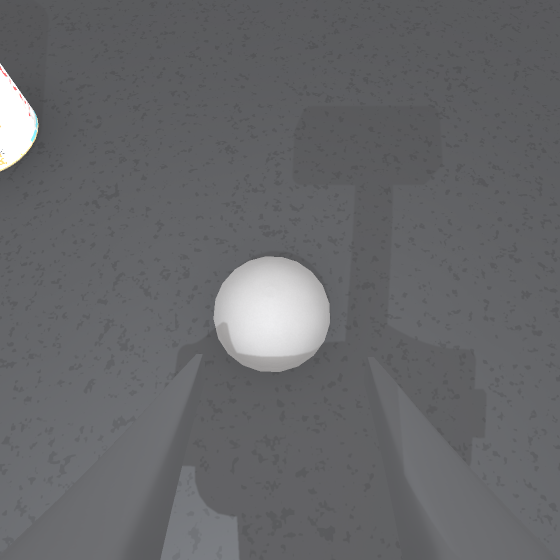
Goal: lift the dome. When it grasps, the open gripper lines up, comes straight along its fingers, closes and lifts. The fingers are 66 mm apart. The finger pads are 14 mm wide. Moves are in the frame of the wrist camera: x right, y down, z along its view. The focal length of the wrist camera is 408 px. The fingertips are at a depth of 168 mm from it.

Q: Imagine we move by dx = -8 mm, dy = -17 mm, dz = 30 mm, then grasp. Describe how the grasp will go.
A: The fingers miss it, and close on air.

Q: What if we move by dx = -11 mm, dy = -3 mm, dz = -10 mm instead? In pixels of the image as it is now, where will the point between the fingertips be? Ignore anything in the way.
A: (255, 365)

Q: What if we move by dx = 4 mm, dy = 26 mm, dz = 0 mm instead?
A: (293, 429)

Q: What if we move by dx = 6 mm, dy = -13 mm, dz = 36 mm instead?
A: (296, 324)

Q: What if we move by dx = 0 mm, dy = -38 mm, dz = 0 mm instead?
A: (284, 274)

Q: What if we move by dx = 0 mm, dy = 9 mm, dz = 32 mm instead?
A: (284, 371)

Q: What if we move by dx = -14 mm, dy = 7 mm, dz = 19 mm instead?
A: (253, 373)

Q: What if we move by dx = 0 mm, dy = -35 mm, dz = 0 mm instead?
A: (284, 281)
